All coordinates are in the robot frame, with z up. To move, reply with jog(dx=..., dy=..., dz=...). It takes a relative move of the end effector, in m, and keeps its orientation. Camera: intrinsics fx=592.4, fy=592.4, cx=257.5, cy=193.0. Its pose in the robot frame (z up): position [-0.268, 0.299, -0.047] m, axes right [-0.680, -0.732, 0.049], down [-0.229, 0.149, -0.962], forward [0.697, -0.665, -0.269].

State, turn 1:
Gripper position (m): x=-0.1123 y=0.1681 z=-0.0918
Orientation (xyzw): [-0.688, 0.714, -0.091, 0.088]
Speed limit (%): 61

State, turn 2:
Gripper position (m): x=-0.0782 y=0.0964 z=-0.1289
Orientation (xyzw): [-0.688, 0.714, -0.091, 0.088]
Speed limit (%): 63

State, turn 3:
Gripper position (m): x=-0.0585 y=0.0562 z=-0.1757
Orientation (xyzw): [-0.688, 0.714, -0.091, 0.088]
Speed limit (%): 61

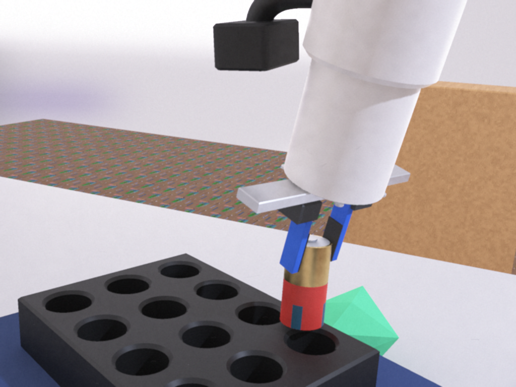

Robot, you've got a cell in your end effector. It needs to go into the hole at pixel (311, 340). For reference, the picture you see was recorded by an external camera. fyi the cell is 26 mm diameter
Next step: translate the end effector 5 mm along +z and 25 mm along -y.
jog(dx=0.0000, dy=-0.0250, dz=0.0050)
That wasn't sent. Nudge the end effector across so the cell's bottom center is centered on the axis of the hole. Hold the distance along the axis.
jog(dx=-0.0155, dy=0.0083, dz=0.0000)
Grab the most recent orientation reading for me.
[-0.688, 0.714, -0.091, 0.088]
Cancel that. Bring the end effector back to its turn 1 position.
jog(dx=-0.0538, dy=0.1119, dz=0.0839)
